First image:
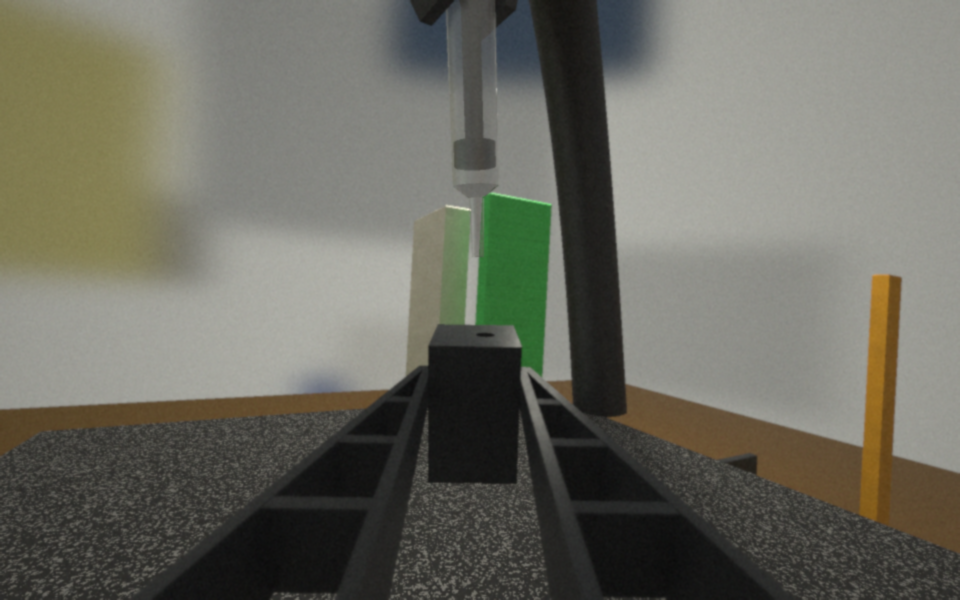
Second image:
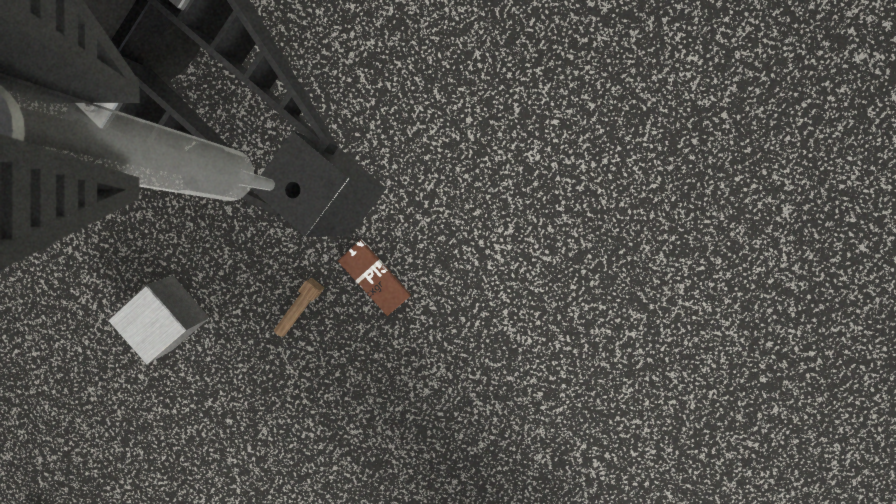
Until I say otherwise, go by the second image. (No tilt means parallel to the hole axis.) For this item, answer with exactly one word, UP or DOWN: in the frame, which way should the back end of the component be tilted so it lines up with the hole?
DOWN
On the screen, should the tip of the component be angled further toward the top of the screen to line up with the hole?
Yes
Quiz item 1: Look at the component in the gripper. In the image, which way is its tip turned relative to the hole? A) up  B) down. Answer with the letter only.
B
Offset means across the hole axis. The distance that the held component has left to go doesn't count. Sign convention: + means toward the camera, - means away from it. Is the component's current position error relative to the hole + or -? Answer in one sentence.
The error is +.
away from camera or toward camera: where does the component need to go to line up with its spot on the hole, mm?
away from camera, 4.1 mm
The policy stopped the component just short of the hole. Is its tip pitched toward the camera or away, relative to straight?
Its tip is pitched away from the camera.
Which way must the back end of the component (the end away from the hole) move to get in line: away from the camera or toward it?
Away from the camera
